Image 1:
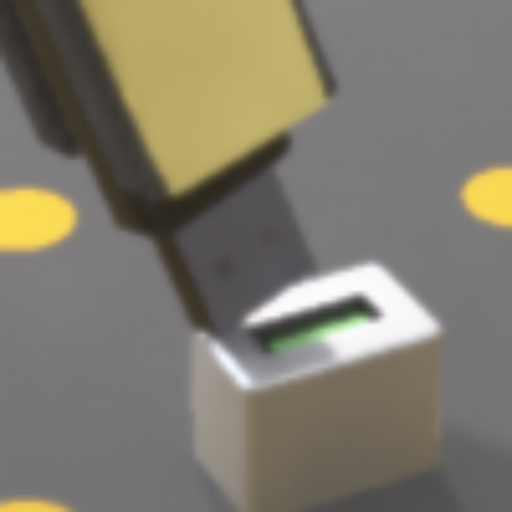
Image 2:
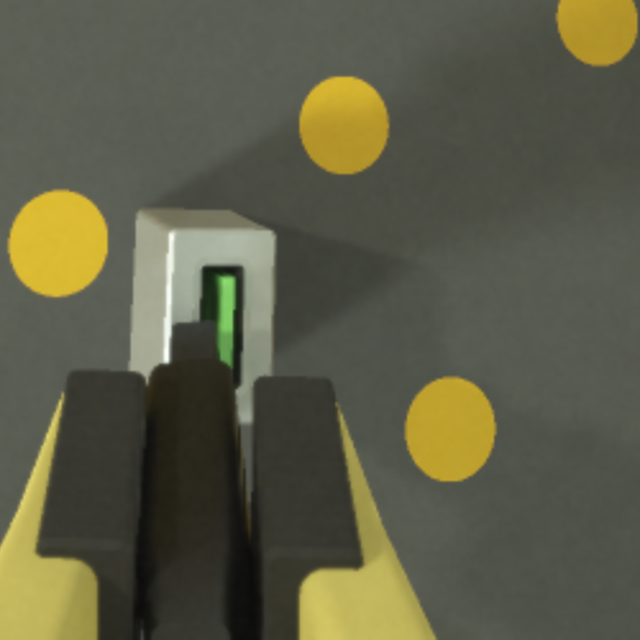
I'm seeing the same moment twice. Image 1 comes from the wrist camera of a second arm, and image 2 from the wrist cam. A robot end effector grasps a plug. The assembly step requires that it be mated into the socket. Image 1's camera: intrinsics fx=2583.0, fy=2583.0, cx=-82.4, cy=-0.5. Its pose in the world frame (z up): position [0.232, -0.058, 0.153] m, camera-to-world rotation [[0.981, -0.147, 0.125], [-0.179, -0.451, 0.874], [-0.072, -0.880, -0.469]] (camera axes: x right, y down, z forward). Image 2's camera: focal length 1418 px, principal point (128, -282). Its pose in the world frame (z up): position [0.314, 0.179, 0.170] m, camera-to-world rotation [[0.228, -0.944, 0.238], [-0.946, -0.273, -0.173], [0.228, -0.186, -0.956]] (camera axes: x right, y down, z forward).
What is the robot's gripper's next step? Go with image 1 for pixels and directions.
Swing the plug's rear end 21 deg right and 6 deg to the near side, pivoting on its tip. Turn it 11 deg clockwise, as seen from its rear end. Shift the plug 5.3 mm right. Then guide it straight in.
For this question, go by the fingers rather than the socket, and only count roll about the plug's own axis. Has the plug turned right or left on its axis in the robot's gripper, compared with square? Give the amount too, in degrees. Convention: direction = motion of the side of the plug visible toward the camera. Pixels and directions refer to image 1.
7 deg right
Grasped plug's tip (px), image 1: (256, 301)
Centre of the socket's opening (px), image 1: (315, 322)
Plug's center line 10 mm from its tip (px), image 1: (214, 207)
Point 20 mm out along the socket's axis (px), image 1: (315, 132)
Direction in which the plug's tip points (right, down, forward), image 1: [0.41, 0.87, 0.29]
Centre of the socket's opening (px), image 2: (221, 326)
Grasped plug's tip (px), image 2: (199, 376)
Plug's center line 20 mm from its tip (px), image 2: (198, 491)
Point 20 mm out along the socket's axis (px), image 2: (283, 374)
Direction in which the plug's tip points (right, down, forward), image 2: [0.05, -0.06, 1.00]
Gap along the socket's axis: 1.9 mm
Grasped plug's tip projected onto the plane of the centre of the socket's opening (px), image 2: (194, 371)
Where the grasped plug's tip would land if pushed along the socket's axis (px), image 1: (256, 318)
